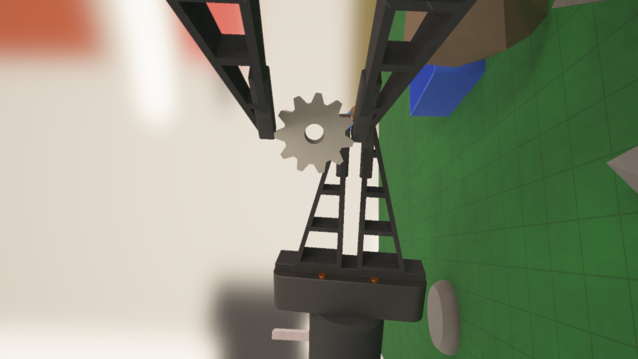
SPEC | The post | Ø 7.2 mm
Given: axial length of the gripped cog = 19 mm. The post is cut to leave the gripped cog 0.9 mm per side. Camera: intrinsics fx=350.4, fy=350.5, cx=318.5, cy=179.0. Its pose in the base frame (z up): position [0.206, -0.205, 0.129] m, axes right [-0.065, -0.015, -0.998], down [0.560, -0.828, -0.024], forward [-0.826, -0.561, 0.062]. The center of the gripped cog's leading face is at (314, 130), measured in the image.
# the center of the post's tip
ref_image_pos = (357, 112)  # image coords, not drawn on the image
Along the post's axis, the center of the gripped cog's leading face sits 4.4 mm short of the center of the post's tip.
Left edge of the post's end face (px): (350, 112)
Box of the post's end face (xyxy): [350, 105, 364, 119]
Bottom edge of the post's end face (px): (357, 119)
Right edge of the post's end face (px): (364, 112)
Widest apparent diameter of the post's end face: 15 px
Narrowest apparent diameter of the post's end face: 14 px
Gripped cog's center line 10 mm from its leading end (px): (314, 132)
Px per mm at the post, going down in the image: 2.0
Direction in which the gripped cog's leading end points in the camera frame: [-0.01, -0.21, 0.98]
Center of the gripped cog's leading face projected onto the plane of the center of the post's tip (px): (315, 131)
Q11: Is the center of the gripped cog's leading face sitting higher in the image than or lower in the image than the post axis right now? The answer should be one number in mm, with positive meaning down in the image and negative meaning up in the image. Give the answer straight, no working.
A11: 9.3
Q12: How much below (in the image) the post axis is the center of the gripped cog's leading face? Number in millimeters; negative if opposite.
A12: 9.3
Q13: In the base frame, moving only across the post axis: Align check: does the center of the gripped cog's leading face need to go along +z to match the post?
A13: No
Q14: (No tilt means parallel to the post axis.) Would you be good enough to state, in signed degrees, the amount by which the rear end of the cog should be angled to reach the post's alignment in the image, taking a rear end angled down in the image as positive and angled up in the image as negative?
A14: -6°
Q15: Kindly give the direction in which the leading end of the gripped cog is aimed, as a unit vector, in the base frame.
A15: [-0.93, -0.37, 0.08]
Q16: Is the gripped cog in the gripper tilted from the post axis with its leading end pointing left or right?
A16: Left
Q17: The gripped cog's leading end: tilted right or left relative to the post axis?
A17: Left
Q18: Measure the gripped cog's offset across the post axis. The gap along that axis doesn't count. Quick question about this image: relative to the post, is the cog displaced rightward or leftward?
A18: It's displaced leftward.
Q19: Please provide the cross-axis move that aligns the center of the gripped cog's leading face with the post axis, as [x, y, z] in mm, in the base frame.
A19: [-3.7, 8.9, -21.0]
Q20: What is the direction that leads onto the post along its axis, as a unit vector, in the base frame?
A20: [-0.89, -0.46, -0.04]
